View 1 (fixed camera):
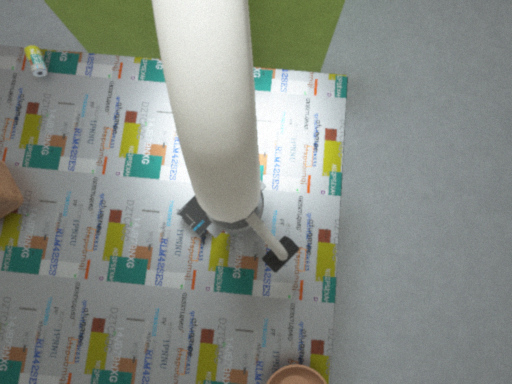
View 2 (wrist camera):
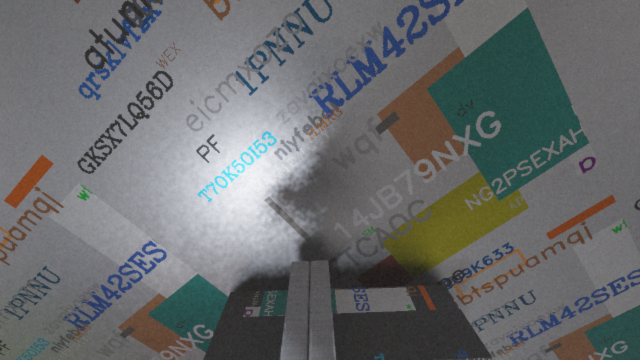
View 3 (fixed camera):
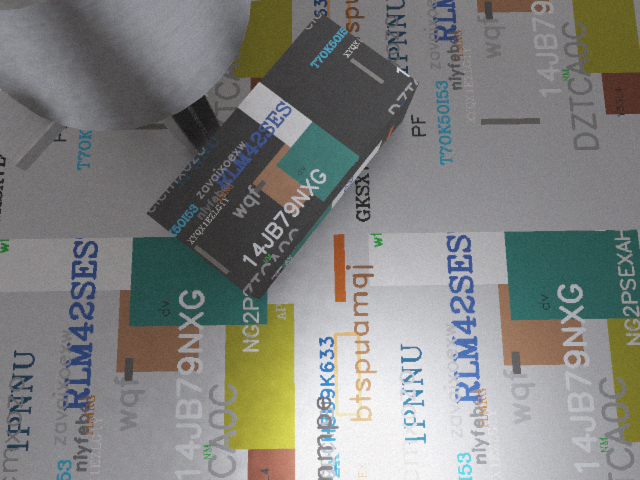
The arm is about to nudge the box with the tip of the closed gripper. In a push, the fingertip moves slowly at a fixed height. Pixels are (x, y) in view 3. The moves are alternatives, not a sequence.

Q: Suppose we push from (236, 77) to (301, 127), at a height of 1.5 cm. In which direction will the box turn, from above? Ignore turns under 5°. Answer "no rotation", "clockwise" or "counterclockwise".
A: clockwise

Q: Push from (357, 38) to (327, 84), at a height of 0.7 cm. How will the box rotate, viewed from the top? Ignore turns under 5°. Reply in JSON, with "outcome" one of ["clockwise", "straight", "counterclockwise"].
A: {"outcome": "straight"}

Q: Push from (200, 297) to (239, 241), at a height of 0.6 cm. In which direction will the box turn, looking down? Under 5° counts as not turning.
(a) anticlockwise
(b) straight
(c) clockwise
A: b

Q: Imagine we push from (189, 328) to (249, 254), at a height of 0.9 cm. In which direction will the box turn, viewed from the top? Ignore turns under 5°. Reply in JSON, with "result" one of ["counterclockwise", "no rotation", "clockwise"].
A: {"result": "no rotation"}

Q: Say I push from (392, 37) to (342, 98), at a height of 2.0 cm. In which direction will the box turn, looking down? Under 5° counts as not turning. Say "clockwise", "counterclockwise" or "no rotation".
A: no rotation

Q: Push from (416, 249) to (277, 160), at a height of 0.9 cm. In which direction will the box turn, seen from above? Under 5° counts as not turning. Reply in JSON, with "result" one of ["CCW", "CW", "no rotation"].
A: {"result": "no rotation"}

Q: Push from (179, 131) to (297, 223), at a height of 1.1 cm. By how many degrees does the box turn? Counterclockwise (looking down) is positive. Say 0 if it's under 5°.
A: 41

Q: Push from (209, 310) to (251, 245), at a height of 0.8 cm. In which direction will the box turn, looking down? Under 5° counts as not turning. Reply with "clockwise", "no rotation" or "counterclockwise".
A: no rotation

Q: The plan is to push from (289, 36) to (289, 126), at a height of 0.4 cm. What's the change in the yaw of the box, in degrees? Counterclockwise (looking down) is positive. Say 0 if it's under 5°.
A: -12

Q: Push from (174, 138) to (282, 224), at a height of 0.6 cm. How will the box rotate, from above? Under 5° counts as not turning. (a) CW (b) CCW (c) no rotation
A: b

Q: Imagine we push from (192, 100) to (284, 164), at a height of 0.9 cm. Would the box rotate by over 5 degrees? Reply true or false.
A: false
